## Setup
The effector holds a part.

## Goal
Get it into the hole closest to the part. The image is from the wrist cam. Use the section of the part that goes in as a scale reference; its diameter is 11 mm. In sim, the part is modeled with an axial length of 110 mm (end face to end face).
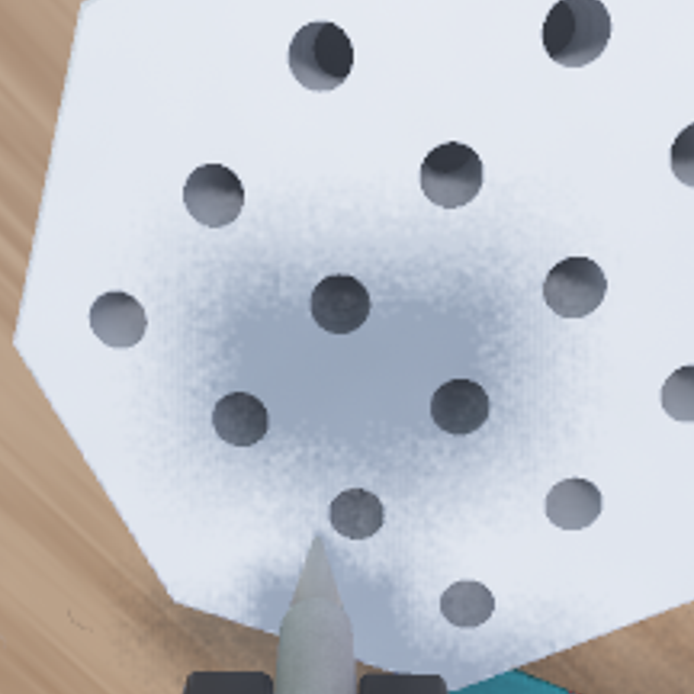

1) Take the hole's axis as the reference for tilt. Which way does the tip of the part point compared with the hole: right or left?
Left
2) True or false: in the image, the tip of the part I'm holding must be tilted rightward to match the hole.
True
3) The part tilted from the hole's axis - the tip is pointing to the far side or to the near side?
Far side
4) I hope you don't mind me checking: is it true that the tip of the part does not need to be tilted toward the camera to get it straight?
No
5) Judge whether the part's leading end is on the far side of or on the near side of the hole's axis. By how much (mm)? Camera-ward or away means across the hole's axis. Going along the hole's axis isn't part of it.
Far side, 3.9 mm
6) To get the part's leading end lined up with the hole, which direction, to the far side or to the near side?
Near side
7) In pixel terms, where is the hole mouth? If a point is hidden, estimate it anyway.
(356, 514)
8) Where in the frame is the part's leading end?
(317, 541)
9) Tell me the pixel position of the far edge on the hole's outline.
(352, 539)
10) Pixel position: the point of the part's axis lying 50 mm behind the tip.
(316, 620)
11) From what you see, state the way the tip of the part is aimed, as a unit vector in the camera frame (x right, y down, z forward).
[0.02, -0.26, 0.96]
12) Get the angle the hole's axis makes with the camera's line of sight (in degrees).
24°
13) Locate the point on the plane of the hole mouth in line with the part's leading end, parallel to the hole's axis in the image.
(320, 524)
